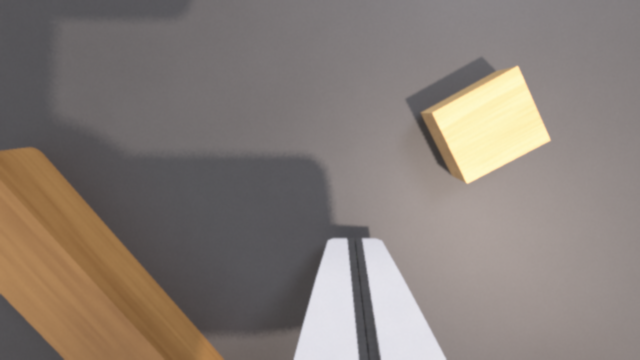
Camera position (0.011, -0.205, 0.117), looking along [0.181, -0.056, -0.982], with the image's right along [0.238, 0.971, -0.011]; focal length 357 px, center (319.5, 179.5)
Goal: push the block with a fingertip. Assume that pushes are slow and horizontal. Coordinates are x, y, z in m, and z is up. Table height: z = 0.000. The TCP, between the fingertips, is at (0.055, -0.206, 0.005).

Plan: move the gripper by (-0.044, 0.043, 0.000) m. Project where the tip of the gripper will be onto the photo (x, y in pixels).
(461, 78)

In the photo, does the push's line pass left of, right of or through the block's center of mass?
Left of it

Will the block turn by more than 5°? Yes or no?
Yes

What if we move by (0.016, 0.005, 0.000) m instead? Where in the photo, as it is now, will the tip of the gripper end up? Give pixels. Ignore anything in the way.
(378, 285)

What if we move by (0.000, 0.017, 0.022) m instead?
(421, 259)

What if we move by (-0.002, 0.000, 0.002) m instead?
(353, 240)

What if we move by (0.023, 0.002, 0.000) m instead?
(373, 304)

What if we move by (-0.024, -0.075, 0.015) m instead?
(88, 243)
